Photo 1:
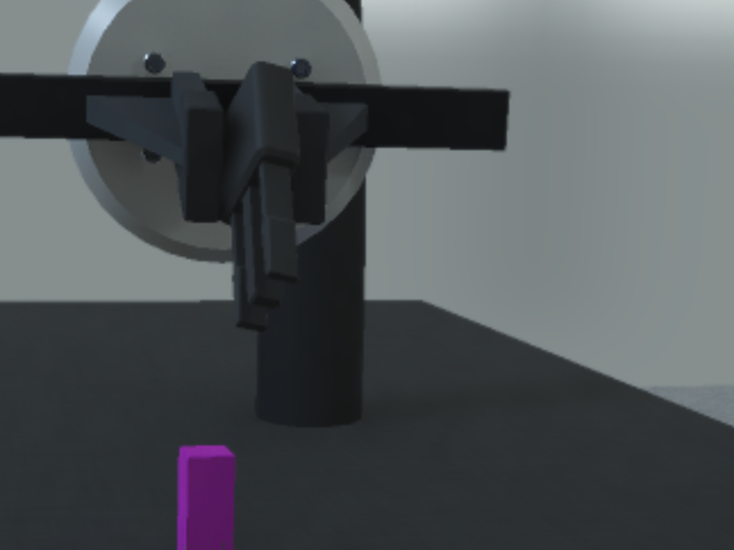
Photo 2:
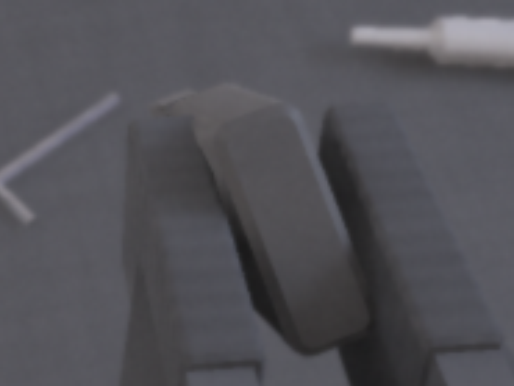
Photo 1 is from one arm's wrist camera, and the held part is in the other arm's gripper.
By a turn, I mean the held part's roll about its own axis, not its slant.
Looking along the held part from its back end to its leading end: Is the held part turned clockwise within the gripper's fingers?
no
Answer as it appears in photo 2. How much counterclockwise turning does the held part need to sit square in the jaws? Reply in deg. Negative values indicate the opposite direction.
-17
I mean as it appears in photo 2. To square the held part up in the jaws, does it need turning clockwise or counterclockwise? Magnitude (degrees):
clockwise, 17 deg
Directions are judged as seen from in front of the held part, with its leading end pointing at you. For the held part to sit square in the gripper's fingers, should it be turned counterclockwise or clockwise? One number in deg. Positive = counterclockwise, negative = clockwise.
17
